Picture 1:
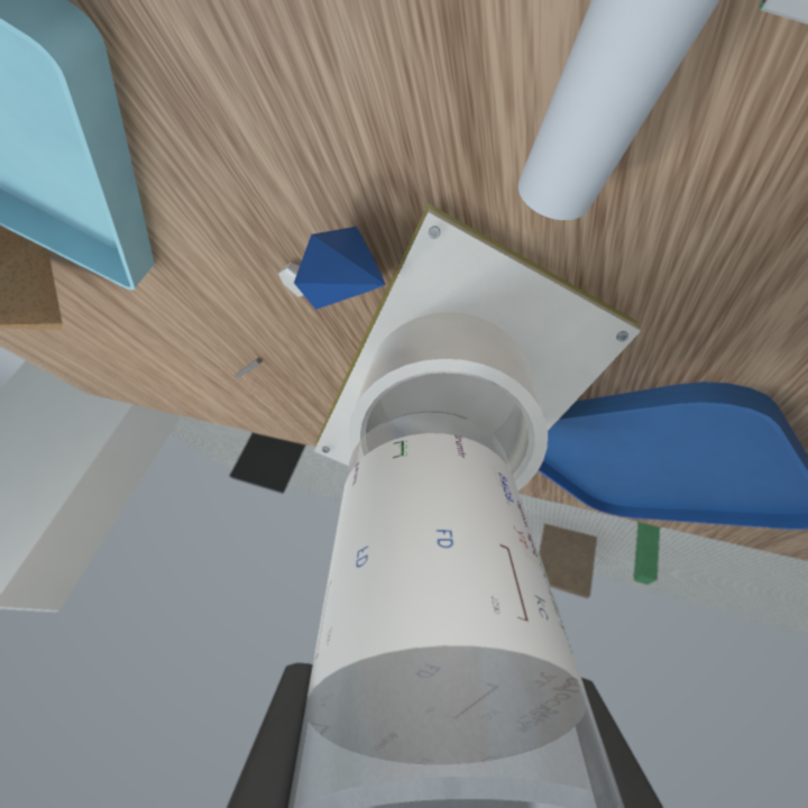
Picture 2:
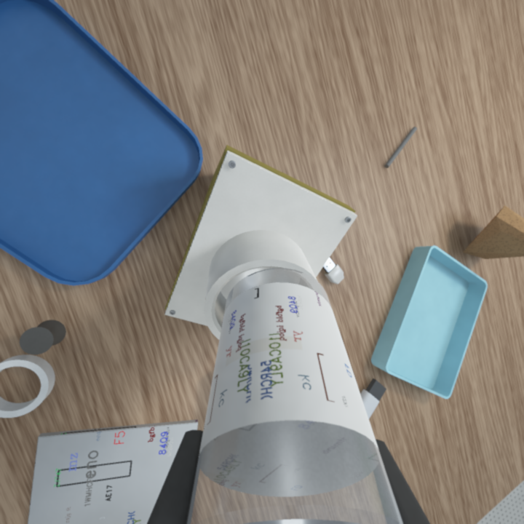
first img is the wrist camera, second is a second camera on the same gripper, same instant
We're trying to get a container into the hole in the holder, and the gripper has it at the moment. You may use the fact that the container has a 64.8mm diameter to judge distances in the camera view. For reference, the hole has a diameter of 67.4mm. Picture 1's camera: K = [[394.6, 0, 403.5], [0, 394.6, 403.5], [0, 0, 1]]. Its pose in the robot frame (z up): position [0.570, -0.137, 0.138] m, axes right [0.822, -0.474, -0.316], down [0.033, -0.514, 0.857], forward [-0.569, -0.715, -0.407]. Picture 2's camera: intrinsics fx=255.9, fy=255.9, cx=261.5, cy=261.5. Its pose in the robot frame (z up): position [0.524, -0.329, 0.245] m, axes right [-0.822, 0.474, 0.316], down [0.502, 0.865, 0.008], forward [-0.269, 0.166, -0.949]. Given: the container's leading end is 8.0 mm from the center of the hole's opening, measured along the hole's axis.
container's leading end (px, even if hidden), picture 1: x=427, y=473
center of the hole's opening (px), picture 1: x=445, y=446
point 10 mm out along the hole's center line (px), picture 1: x=444, y=462
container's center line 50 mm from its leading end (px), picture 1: x=435, y=587
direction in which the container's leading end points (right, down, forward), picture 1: [0.00, -0.54, 0.84]
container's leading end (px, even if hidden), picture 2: x=276, y=308
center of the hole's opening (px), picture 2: x=265, y=311
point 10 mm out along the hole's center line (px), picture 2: x=266, y=321
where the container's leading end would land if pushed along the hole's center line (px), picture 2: x=275, y=300
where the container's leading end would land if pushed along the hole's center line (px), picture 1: x=428, y=460
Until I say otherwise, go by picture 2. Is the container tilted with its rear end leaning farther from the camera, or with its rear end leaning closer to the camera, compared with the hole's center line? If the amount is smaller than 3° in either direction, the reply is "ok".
ok
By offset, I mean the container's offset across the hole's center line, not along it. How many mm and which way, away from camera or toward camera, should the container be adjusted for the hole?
7.5 mm away from the camera.
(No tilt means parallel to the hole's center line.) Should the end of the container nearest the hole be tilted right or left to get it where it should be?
left
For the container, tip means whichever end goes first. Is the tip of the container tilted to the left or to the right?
The tip is tilted to the right.
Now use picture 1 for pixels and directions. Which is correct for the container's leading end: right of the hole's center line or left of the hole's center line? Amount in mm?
left, 6.7 mm
